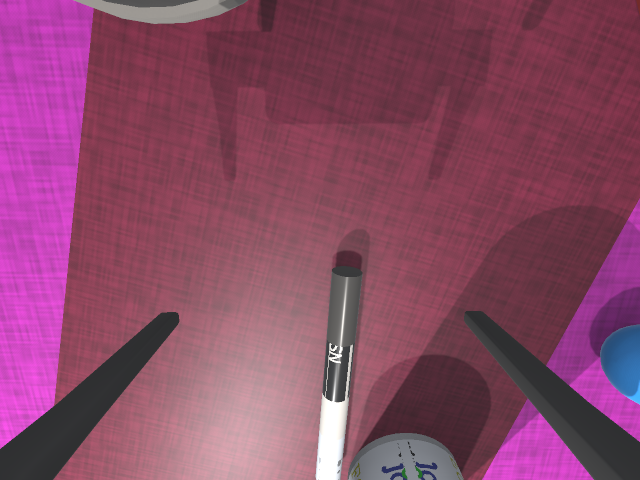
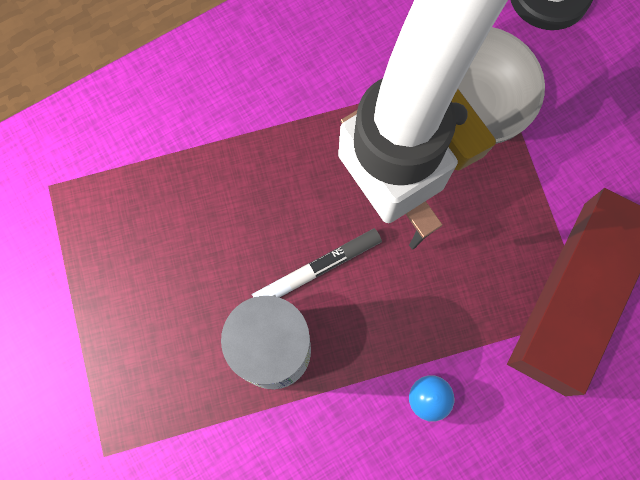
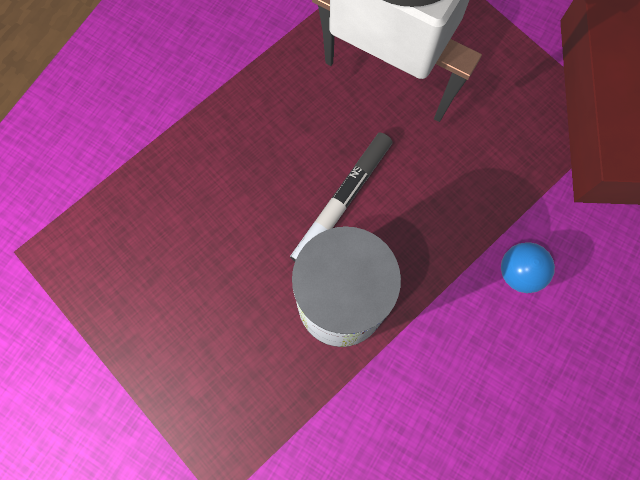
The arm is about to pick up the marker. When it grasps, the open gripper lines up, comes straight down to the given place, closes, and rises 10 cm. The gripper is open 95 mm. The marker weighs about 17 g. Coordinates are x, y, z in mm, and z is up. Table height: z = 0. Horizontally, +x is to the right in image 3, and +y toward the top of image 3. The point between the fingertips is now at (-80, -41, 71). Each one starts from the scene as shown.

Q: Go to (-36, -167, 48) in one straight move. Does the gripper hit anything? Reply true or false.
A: false

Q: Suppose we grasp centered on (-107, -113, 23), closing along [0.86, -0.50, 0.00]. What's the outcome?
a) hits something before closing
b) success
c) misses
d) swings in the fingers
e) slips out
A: c

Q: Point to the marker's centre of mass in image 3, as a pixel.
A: (342, 198)
